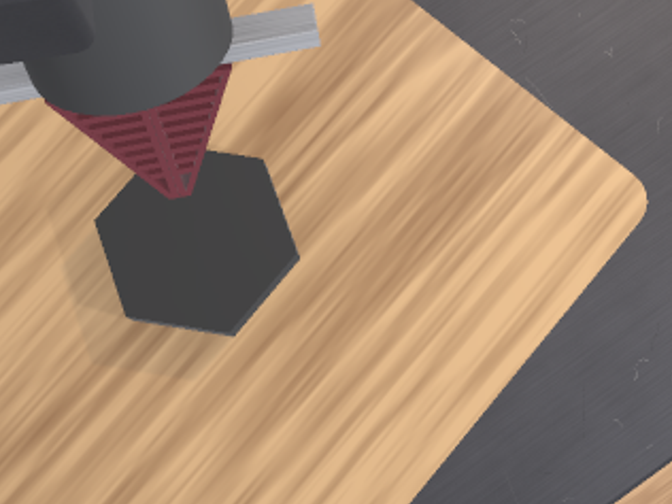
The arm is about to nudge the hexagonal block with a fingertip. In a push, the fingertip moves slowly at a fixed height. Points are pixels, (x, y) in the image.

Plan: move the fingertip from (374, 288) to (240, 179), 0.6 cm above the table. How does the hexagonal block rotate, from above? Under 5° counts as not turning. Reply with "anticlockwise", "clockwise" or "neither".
anticlockwise
